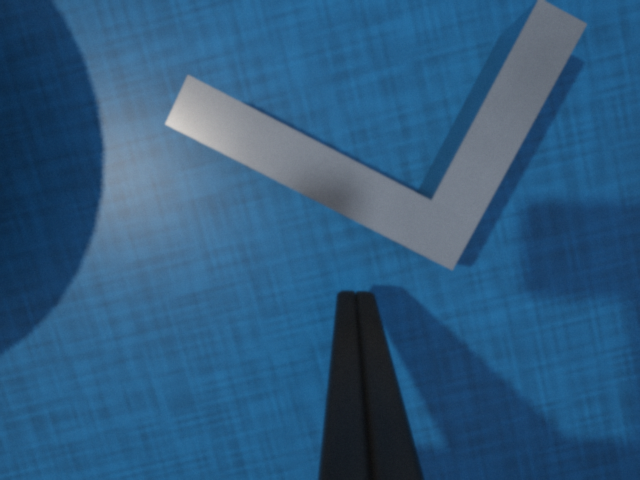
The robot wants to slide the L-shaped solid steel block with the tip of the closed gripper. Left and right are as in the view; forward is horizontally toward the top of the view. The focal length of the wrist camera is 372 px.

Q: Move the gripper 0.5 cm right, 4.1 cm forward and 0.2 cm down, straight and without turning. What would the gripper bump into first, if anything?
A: The L-shaped solid steel block

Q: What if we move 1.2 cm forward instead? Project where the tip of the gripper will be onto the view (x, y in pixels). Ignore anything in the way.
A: (355, 258)

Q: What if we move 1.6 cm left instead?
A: (304, 294)

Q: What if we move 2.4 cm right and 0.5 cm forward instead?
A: (429, 278)
